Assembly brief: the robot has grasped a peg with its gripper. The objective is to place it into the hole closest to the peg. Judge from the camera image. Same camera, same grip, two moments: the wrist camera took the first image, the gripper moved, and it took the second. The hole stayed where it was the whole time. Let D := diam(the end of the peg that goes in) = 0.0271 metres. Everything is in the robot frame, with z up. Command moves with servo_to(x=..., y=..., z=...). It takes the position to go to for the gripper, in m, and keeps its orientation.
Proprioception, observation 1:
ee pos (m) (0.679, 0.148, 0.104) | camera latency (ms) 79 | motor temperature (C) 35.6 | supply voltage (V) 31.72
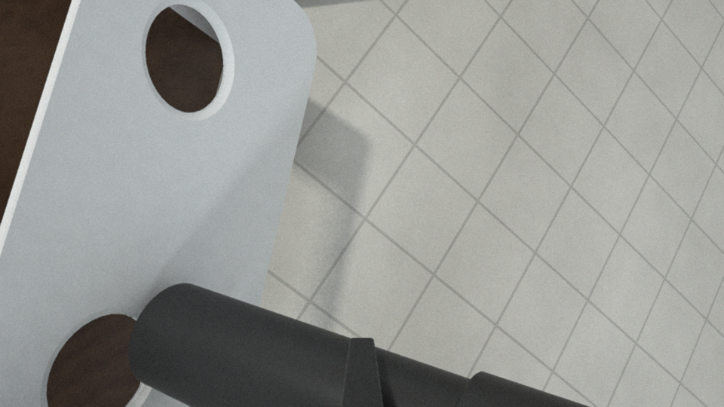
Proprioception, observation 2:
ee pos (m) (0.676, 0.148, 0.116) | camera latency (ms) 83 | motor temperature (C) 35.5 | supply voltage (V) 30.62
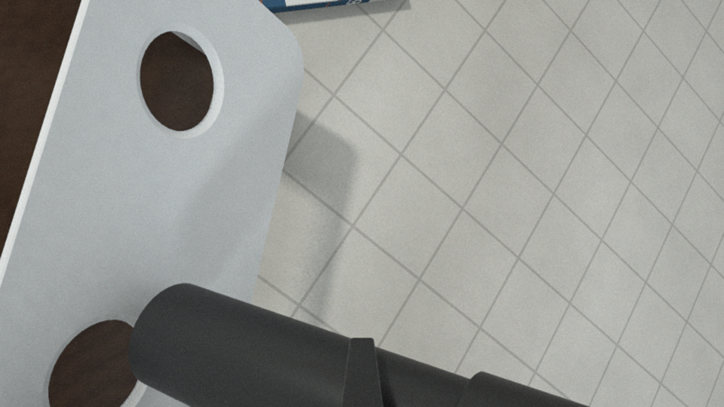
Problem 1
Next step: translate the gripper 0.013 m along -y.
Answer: servo_to(x=0.676, y=0.135, z=0.116)
